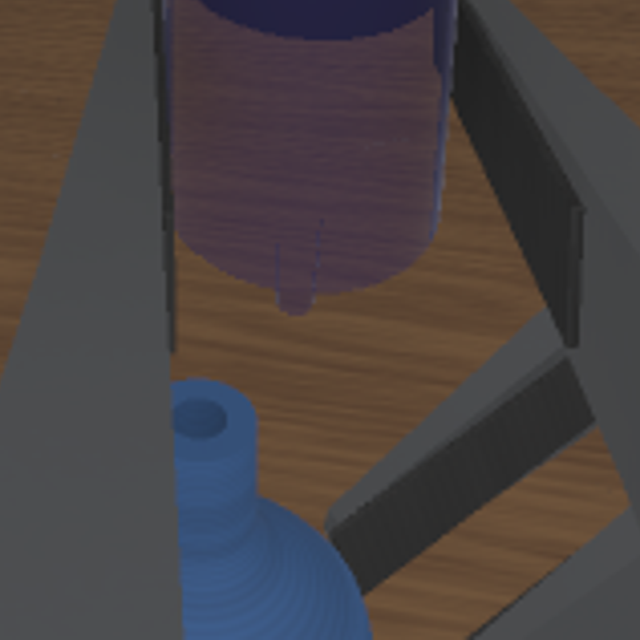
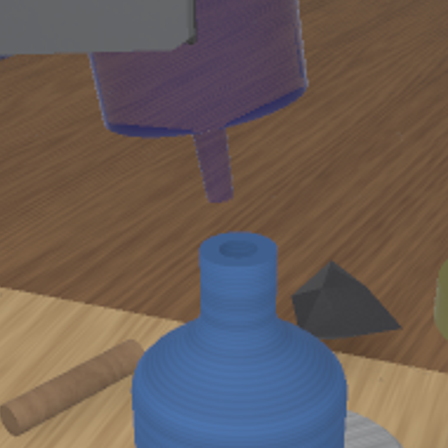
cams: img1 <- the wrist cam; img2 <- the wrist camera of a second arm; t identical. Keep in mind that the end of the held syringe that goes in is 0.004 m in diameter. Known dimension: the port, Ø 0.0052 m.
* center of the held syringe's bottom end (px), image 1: (294, 301)
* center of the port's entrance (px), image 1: (198, 418)
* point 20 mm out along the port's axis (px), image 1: (195, 213)
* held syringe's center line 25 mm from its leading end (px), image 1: (304, 59)
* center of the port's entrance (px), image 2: (238, 248)
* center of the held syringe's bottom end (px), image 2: (220, 197)
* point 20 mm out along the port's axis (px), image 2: (238, 102)
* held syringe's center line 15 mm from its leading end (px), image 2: (199, 74)
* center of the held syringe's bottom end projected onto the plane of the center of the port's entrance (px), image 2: (221, 278)
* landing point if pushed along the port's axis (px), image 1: (294, 413)
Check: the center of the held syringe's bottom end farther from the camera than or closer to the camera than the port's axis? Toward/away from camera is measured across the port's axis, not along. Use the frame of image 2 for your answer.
closer
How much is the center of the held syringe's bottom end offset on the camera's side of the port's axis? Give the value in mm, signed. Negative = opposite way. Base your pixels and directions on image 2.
8
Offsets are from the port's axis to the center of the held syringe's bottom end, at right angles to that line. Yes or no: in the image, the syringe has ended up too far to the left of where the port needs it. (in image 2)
Yes
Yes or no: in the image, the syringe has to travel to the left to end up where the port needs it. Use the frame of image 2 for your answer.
No
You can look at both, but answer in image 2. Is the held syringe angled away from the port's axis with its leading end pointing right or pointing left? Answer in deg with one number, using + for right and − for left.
9
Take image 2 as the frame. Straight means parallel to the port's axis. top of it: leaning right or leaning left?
left
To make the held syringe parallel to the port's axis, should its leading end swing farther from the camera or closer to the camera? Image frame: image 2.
farther
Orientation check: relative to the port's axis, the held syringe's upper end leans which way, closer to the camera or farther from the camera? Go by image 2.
farther
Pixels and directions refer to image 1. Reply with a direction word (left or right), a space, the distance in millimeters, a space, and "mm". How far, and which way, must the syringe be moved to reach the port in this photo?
left 8 mm
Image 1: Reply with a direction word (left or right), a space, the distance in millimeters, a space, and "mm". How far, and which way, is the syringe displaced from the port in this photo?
right 8 mm
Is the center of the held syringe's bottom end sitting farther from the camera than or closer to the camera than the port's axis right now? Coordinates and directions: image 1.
farther
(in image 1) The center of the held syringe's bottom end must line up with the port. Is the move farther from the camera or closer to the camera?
closer
